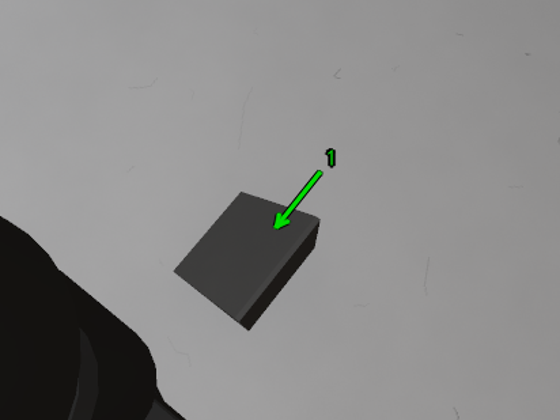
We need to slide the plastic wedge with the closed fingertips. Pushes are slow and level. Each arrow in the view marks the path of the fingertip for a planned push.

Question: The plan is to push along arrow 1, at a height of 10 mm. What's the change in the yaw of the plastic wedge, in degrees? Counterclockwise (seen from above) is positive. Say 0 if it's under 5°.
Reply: 0

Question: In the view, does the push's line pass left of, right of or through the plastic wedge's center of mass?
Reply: Through it

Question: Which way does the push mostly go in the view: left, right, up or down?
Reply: down

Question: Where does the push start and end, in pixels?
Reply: From (319, 172) to (276, 226)
